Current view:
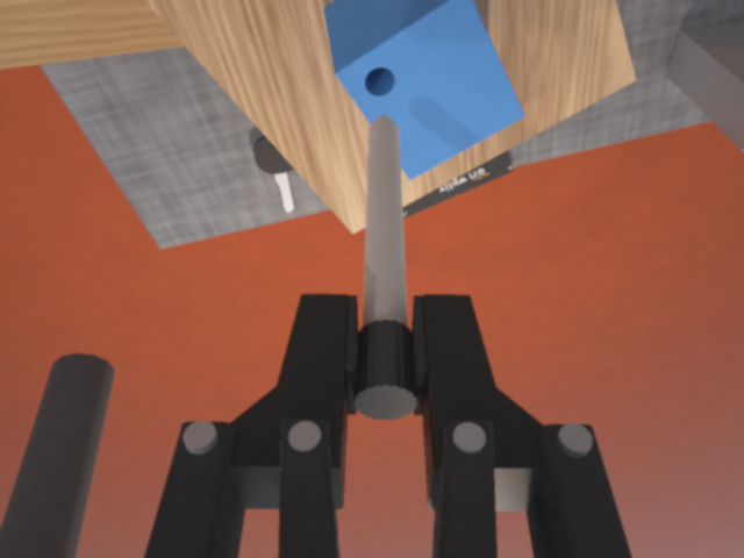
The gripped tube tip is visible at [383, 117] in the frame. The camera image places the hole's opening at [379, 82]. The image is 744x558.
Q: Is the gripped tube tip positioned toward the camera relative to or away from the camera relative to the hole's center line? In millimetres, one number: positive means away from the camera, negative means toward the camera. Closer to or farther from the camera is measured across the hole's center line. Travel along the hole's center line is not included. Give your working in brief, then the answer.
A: Tip at [383, 117], hole at [379, 82]
Gap along the axis ≈ 24.9 mm
Pushed straight in, it lands at [372, 76]
Its miss has a component of 7.7 px toward the camera
Scale that way ≈ 2.92 px/mm
Offset = 7.7 / 2.92 = 2.6 mm
Final answer: -2.6
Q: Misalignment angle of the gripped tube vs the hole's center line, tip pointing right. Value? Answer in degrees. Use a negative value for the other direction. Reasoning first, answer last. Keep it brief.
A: Tip at [383, 117]
50 mm back along its center line: [384, 230]
If it were straight, that would be at [414, 233]
The difference has a component of 28.0 px left
At about 4.42 px/mm, that's 28.0 / 4.42 = 6.3 mm
Its rear end leans asin(6.3 / 50) = 7° that way, so its tip points right
Final answer: 7
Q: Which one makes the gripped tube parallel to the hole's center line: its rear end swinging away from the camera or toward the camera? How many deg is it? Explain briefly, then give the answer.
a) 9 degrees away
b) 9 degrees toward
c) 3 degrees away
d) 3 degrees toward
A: If it were straight, the gripped tube would be seen about 32° from end-on
It's seen about 29° from end-on
Its rear end leans 32 - 29 = 3° toward the camera, so its tip points away from the camera
Final answer: c
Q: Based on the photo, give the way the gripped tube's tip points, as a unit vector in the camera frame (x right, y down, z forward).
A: [0.01, -0.71, 0.71]
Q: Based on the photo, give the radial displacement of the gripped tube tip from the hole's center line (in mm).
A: 3.2 mm
